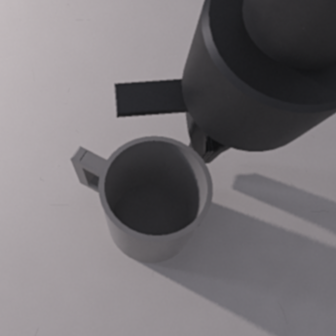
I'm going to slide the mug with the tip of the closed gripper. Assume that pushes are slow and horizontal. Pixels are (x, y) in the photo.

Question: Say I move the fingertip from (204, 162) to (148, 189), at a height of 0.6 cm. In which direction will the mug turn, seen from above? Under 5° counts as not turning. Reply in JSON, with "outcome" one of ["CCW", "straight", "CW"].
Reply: {"outcome": "CCW"}
